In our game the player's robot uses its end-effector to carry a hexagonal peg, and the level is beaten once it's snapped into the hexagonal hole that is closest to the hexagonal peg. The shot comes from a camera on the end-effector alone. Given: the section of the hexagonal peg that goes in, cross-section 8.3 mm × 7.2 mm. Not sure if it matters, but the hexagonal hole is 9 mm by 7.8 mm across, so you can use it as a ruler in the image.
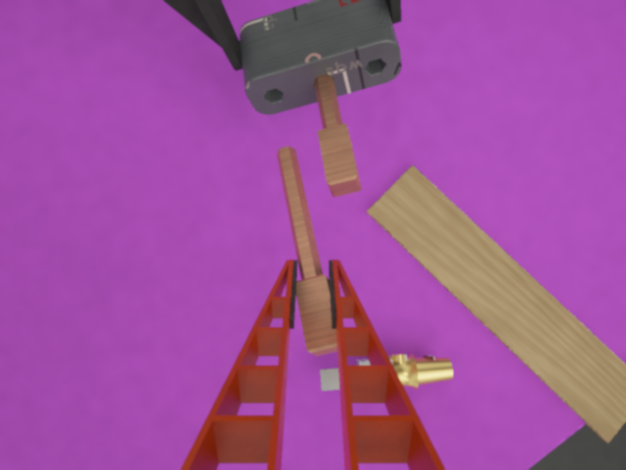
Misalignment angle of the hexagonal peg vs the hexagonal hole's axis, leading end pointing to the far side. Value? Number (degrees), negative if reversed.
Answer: -1
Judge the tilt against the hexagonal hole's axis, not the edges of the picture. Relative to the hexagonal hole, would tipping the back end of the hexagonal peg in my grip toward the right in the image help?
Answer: No
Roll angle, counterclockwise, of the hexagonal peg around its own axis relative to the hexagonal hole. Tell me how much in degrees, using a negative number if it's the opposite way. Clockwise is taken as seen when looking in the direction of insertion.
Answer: 0
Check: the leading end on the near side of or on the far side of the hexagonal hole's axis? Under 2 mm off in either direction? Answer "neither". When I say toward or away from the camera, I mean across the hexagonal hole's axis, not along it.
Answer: Far side
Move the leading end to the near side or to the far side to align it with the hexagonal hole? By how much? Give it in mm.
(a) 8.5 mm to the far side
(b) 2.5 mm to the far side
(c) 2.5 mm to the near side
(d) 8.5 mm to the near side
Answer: c
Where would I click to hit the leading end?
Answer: (285, 150)
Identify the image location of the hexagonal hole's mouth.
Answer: (273, 96)
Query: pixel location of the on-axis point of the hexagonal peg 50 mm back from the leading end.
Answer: (309, 263)
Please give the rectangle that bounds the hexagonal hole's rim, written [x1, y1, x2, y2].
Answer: [264, 89, 283, 103]
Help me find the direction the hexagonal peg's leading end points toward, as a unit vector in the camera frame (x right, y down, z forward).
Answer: [-0.20, -0.90, 0.40]
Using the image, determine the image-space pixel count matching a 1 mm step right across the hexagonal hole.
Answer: 2.3
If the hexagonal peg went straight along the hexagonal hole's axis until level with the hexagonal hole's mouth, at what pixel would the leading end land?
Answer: (278, 99)
